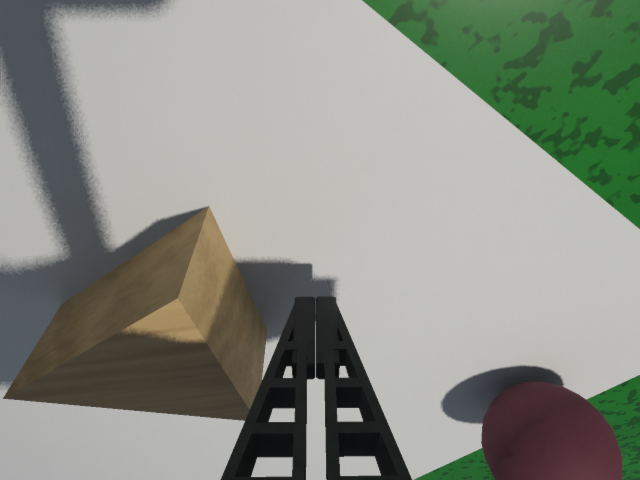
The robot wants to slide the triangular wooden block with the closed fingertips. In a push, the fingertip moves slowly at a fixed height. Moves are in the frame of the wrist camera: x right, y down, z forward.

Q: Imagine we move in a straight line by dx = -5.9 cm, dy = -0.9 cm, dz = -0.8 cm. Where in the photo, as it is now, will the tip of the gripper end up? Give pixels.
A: [132, 280]

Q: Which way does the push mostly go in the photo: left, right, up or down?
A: left

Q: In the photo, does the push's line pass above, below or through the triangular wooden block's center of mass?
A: Above it

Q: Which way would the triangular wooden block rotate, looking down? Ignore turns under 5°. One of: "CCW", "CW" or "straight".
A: CCW
